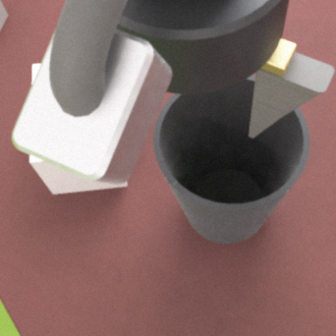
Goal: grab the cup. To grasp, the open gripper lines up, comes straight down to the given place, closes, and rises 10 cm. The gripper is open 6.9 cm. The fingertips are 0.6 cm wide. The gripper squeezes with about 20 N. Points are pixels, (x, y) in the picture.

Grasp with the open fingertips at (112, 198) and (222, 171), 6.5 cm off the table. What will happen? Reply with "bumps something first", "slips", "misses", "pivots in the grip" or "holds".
holds
